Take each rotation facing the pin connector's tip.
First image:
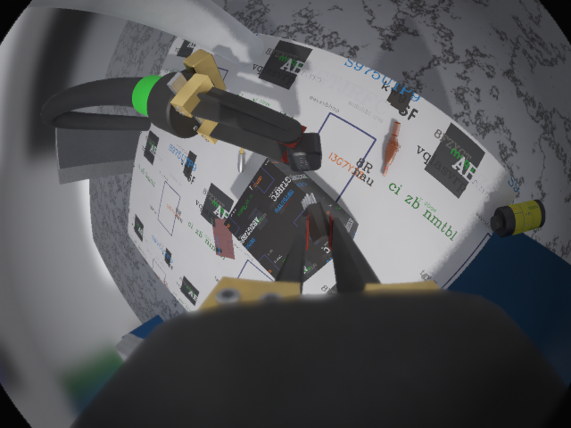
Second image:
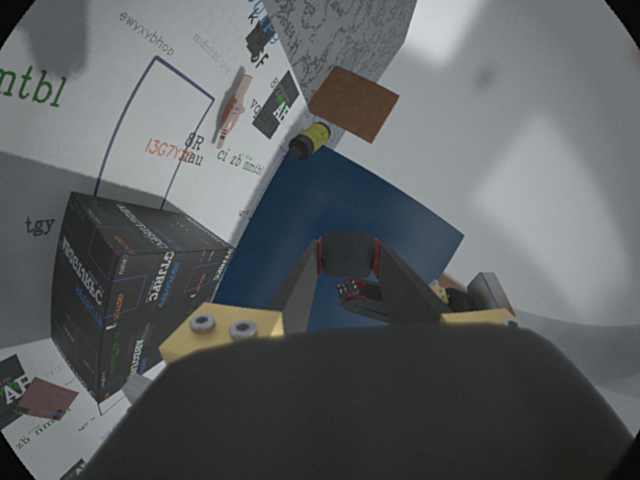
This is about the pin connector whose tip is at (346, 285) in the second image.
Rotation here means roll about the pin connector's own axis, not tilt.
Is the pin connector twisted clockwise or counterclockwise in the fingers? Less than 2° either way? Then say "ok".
Counterclockwise
